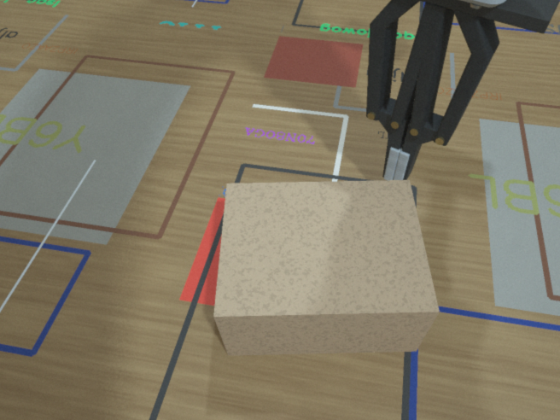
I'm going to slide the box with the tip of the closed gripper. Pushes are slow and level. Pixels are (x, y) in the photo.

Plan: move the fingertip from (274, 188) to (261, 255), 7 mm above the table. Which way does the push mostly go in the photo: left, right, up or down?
down

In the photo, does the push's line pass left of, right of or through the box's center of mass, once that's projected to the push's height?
Left of it

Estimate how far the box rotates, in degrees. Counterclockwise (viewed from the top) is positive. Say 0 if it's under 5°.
25
